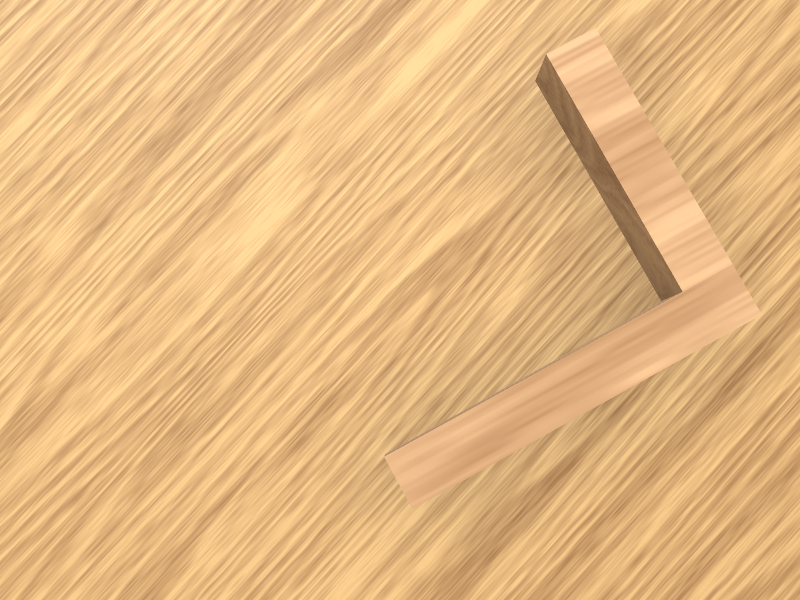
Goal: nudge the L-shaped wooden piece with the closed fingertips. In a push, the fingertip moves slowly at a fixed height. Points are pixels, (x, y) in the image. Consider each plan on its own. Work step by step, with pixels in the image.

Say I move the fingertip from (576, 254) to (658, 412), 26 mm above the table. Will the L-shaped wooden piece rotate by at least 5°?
Center of mass: (592, 295)
The line of the push goes through the center of mass.
That leaves almost no lever to turn it.
Answer: No

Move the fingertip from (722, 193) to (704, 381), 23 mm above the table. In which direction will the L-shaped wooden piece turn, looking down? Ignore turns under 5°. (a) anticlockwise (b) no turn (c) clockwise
Center of mass: (592, 295)
Looking along the push, its line passes 39 mm left of the center of mass.
Pushing on the left turns it clockwise.
Answer: c

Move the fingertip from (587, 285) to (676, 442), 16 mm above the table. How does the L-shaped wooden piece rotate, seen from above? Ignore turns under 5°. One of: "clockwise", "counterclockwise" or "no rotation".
Center of mass: (592, 295)
The line of the push goes through the center of mass.
That leaves almost no lever to turn it.
Answer: no rotation
